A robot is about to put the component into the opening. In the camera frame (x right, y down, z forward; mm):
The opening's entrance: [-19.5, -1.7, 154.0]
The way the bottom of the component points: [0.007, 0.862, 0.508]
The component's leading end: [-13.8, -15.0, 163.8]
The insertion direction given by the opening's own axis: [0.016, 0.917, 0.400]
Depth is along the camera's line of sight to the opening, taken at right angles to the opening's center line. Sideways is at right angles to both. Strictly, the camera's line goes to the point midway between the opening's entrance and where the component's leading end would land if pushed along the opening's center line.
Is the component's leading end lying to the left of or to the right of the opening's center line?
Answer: Right
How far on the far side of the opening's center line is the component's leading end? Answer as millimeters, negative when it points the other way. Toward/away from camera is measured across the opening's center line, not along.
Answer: 13.5
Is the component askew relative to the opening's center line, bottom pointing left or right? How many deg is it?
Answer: 0°
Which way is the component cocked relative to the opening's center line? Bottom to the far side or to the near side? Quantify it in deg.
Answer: Far side, 7°
